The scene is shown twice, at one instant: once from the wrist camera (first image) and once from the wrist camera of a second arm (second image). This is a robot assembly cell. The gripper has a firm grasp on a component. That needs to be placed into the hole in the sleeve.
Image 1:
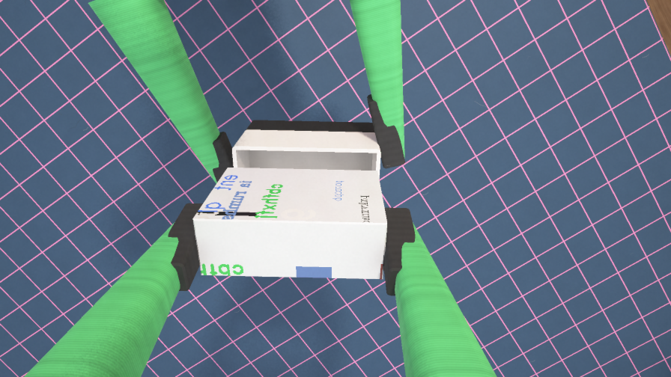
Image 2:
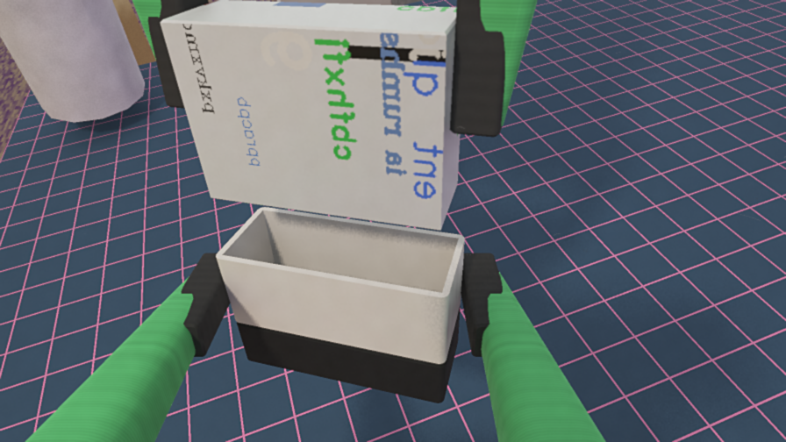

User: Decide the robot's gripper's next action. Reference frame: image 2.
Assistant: It's lined up and straight, so slide it straight in.
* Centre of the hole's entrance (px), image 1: x=306, y=175
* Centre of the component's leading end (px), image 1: x=303, y=192
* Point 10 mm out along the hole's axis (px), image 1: x=304, y=186
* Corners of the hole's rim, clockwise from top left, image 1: x=235, y=149, x=377, y=152, x=374, y=200, x=240, y=197
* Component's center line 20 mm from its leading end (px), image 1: x=297, y=221
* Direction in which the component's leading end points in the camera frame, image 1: [0.01, -0.43, 0.91]
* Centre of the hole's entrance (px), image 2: x=341, y=246
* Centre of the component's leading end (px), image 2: x=335, y=192
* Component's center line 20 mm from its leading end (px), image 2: x=324, y=101
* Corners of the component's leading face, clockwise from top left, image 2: x=211, y=199, x=253, y=161, x=457, y=185, x=440, y=231
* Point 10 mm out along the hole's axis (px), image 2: x=337, y=210
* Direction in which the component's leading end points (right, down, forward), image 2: [0.03, 0.82, 0.58]
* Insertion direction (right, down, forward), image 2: [0.03, 0.82, 0.58]
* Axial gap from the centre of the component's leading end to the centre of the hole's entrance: 0.0146 m
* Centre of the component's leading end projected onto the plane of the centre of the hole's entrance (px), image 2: x=341, y=246
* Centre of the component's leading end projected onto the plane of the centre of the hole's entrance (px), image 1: x=306, y=175

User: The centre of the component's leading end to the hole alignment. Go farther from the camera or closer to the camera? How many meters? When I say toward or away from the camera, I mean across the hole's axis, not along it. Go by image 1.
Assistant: 0.0000 m

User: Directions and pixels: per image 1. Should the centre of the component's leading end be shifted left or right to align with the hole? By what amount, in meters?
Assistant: 0.0000 m
